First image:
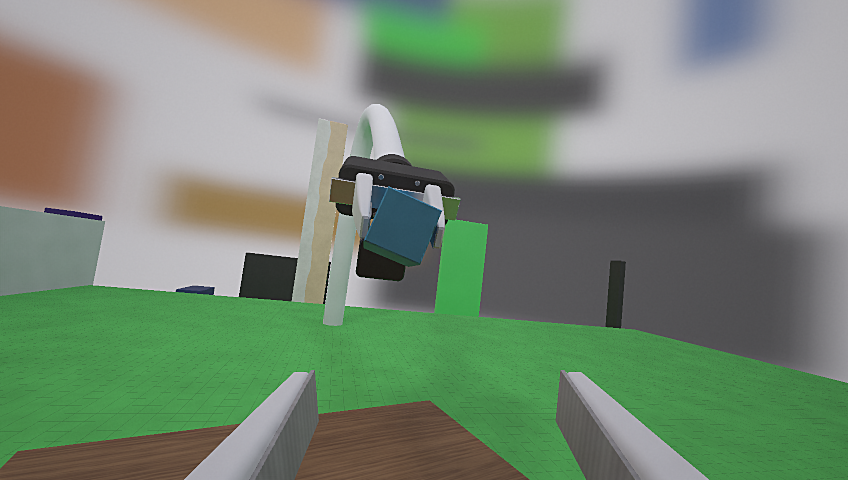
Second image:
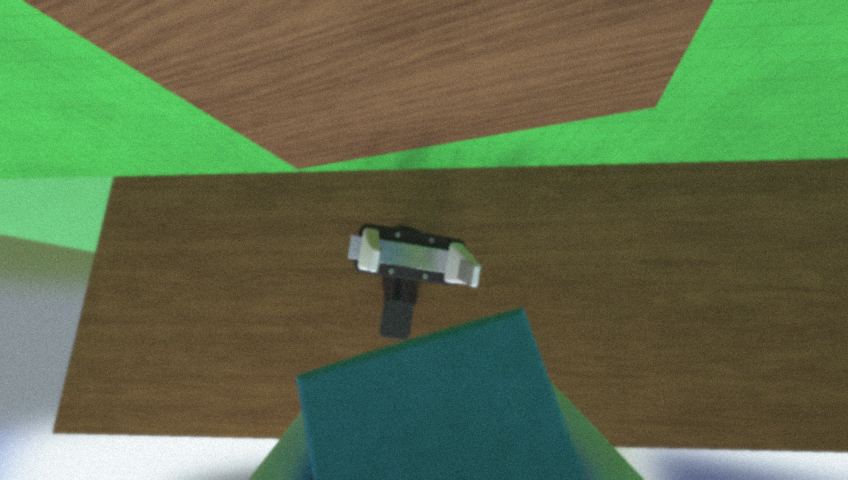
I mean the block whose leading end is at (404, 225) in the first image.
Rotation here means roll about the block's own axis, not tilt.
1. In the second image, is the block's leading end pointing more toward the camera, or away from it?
away
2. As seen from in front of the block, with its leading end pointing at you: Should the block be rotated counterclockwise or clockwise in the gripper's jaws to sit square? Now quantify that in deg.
16 degrees counterclockwise
